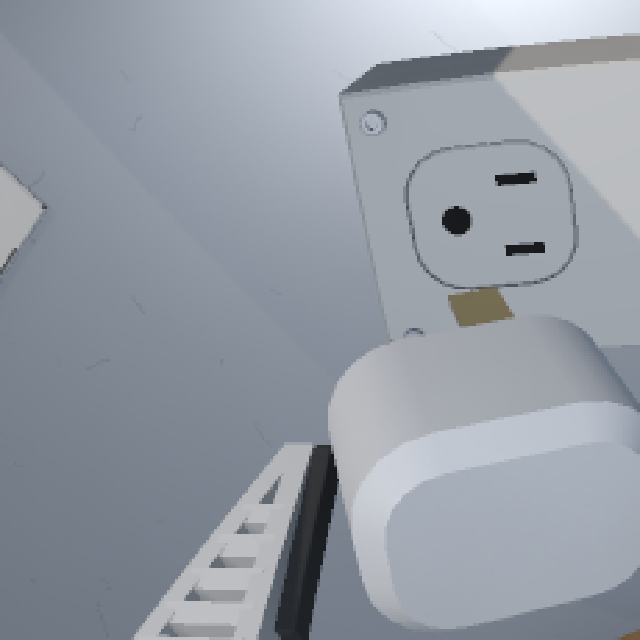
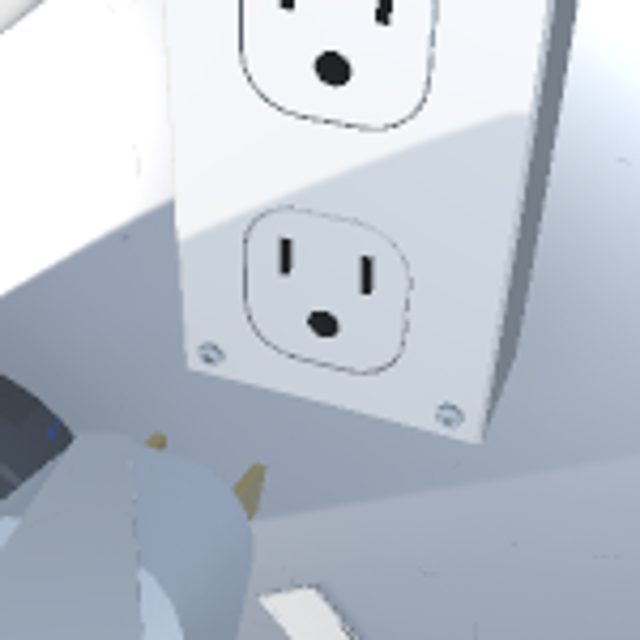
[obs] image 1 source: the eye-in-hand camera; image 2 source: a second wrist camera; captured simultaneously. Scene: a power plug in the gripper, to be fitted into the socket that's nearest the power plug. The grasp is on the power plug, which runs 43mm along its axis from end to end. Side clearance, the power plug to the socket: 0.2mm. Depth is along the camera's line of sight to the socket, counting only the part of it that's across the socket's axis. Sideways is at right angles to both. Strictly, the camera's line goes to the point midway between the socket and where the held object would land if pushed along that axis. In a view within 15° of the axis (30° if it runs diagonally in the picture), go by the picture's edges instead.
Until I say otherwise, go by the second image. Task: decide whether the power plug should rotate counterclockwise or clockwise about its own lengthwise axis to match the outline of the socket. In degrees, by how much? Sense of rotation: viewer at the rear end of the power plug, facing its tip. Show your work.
Across its tip, its midline runs from x=147, y=491 to x=254, y=525
Matched to the socket, that would run from x=147, y=495 to x=255, y=521
So it's rolled about 4° clockwise
Answer: counterclockwise, 4 deg

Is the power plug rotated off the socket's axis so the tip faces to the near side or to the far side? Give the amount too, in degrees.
far side, 21 deg
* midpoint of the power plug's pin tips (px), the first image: x=438, y=346
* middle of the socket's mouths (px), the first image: x=491, y=217
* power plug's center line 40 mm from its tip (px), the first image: x=516, y=521
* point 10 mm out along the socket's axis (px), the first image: x=481, y=237
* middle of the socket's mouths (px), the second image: x=324, y=293
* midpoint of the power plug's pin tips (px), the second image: x=200, y=508
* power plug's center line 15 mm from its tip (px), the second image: x=154, y=561
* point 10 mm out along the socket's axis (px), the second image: x=300, y=331
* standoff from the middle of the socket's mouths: 47.4 mm
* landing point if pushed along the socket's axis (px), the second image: x=330, y=295
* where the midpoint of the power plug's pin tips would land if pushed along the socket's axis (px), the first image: x=491, y=222
